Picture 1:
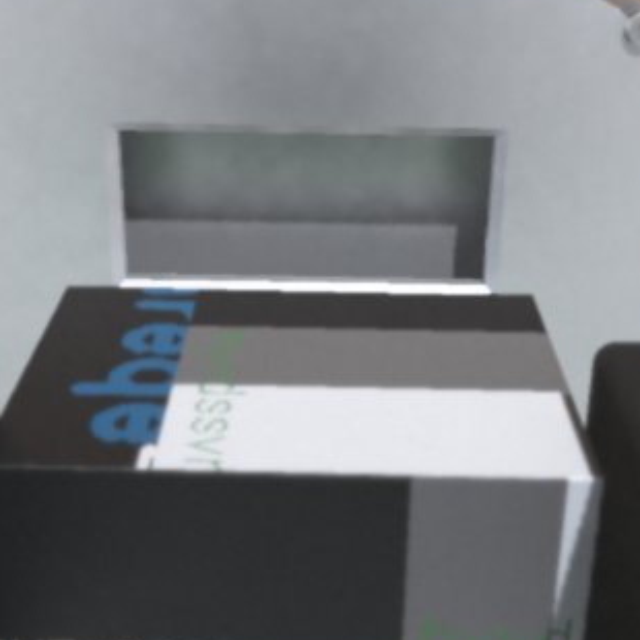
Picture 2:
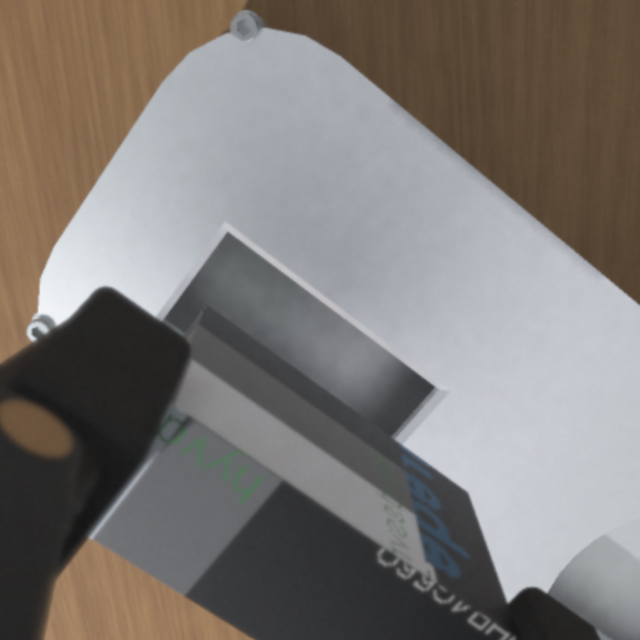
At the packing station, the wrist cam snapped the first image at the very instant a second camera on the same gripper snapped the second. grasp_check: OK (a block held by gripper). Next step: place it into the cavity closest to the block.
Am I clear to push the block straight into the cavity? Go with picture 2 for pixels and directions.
No. Shift the block 0.0014 m away from the viewer. Then push it straight in.
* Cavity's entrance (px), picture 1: (305, 213)
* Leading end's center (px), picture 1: (298, 368)
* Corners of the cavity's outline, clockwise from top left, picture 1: (115, 133), (497, 139), (486, 290), (123, 283)
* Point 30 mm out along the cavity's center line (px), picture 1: (300, 315)
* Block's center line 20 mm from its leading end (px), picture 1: (292, 487)
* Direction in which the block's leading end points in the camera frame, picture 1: [0.02, -0.38, 0.92]
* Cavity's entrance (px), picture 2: (302, 358)
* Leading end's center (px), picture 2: (304, 447)
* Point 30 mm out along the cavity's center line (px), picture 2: (298, 430)
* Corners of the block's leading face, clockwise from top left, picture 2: (206, 304), (468, 492), (390, 573), (134, 401)
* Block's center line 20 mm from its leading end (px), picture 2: (303, 528)
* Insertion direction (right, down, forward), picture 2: [0.01, -0.37, 0.93]
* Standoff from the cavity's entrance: 0.0381 m
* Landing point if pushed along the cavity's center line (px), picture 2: (307, 351)
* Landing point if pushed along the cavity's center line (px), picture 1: (305, 226)
